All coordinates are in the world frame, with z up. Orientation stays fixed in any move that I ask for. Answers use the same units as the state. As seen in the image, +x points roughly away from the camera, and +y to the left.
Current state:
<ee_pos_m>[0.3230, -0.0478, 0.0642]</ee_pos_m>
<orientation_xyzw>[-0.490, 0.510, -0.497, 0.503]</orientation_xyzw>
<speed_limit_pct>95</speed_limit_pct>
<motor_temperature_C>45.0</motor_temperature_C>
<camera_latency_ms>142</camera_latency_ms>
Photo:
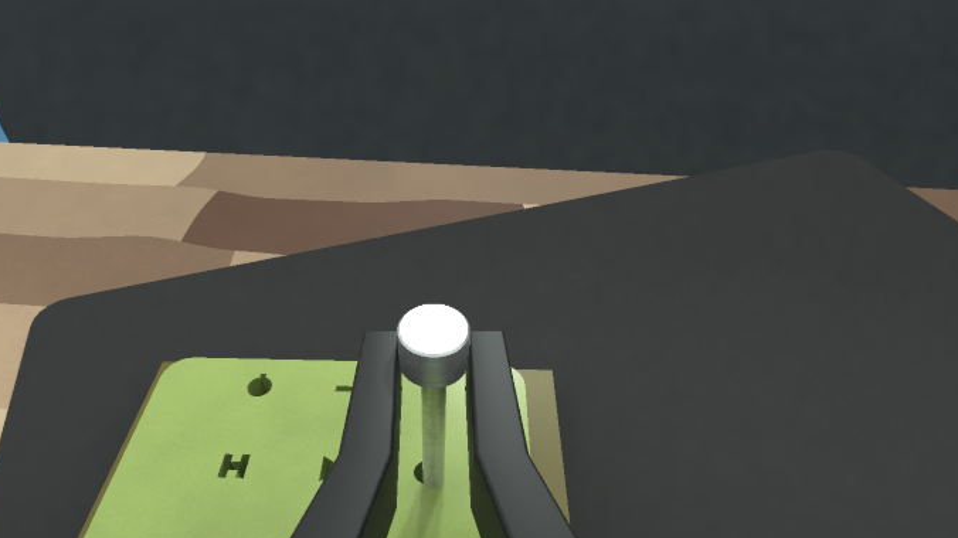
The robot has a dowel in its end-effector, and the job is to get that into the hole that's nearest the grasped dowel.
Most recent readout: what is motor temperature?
45.0 C
